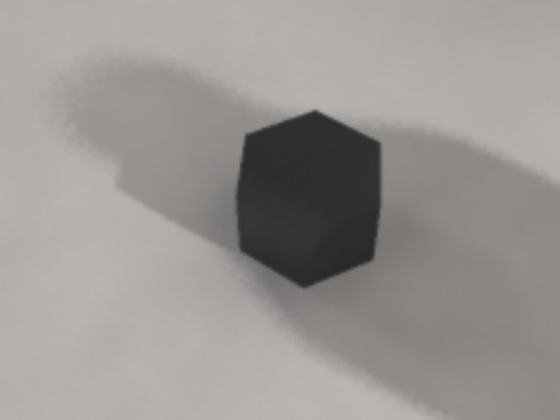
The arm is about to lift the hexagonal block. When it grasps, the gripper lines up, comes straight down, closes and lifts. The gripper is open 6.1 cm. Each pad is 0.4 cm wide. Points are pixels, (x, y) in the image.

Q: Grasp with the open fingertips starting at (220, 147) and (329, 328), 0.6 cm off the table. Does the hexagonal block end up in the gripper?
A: Yes.
